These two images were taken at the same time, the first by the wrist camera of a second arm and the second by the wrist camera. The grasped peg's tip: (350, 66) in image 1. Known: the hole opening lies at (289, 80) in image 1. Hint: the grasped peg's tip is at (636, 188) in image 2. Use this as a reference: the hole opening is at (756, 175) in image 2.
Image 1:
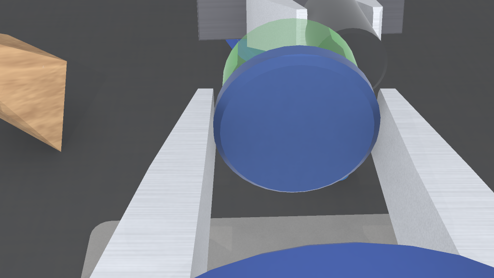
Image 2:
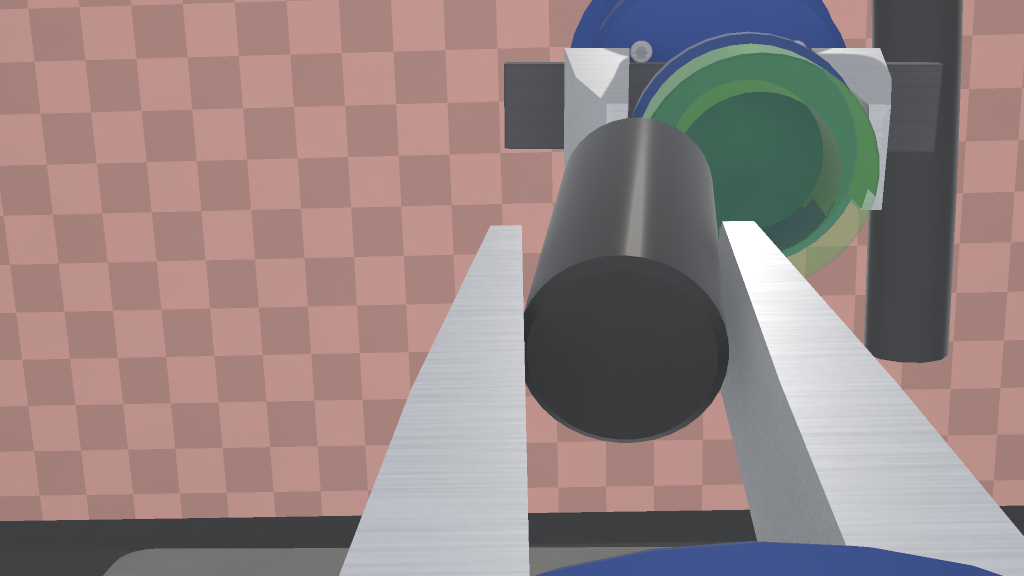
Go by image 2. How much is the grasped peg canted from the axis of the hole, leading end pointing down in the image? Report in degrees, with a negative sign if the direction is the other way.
-7
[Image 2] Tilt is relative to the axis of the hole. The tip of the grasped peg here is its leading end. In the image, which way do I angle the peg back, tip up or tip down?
Tip down
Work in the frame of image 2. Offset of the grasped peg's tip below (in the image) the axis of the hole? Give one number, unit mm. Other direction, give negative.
0.5
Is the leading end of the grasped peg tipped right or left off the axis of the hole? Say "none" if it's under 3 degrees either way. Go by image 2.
none
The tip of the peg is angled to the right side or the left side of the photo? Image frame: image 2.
It is angled to the right side.
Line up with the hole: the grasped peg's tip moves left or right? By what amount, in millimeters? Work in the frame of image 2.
right, 18.0 mm
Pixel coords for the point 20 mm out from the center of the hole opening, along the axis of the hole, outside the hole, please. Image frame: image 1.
(285, 48)
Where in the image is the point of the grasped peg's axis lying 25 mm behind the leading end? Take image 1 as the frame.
(339, 39)
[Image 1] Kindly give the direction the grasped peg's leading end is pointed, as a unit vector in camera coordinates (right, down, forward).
[-0.03, 0.47, -0.88]
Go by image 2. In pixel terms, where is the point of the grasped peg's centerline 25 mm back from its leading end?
(630, 253)
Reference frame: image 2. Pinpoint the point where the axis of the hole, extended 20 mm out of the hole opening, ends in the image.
(772, 203)
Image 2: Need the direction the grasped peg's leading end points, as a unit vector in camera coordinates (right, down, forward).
[0.13, -0.41, 0.90]
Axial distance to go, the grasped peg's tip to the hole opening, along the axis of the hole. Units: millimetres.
9.2 mm
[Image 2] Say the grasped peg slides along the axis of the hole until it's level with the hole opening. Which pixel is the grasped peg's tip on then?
(636, 176)
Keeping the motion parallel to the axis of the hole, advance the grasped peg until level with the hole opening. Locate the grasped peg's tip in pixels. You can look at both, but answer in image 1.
(355, 81)
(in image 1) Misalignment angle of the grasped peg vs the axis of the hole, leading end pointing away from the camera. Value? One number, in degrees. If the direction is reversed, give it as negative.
-8
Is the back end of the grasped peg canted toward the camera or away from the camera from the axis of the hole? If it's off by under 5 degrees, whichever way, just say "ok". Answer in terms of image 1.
away
